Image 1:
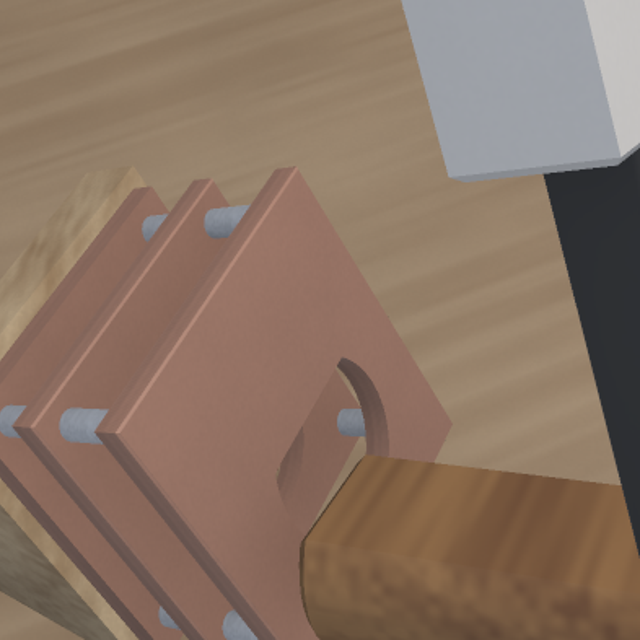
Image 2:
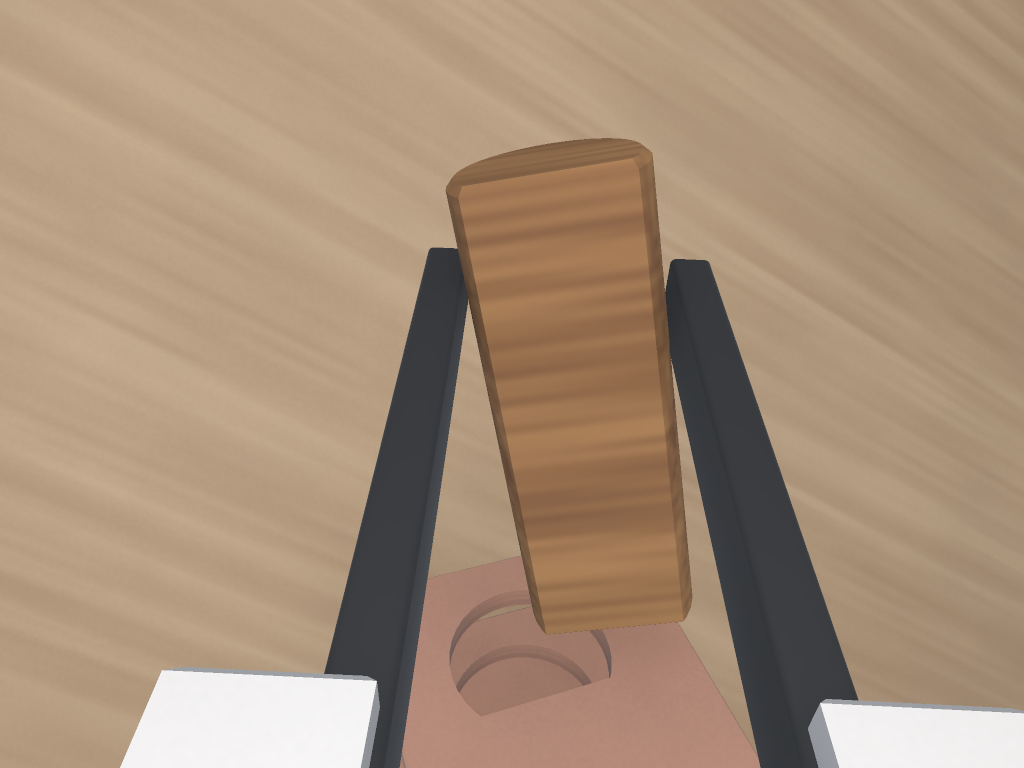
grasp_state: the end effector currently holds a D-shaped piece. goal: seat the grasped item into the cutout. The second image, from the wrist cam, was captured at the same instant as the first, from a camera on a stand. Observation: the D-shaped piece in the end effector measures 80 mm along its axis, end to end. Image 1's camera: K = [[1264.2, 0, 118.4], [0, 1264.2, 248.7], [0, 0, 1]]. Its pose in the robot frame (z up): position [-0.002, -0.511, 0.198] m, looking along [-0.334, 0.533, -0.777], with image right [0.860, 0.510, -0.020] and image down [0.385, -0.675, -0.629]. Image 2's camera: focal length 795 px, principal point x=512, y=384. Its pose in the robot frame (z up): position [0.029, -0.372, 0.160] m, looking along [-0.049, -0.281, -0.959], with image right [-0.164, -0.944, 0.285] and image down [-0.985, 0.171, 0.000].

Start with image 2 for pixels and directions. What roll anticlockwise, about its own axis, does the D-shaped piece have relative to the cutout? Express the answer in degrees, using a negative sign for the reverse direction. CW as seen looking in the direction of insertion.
-21
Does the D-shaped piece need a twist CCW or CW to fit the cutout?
It needs a 21° twist CCW.
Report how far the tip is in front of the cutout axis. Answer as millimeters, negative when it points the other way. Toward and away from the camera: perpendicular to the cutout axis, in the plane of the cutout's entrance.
-9
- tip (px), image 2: x=611, y=600
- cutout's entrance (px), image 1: x=334, y=449
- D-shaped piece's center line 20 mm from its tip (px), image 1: x=470, y=564
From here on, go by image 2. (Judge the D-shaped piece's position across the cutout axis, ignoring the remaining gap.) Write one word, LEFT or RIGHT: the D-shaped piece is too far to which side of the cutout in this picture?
RIGHT
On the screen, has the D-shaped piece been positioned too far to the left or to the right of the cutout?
It has been positioned too far to the right.
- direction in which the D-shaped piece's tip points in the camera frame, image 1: [-0.85, -0.03, 0.53]
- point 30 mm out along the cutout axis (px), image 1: x=505, y=461
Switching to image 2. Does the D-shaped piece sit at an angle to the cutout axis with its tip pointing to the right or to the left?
right
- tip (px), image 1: x=335, y=542
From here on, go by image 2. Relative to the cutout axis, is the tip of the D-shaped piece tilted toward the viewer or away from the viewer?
toward
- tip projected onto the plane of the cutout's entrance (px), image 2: x=607, y=625
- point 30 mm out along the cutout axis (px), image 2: x=539, y=545
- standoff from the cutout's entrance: 8 mm
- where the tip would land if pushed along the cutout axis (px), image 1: x=295, y=537
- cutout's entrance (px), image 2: x=530, y=655
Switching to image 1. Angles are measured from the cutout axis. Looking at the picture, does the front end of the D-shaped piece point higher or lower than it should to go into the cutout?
higher
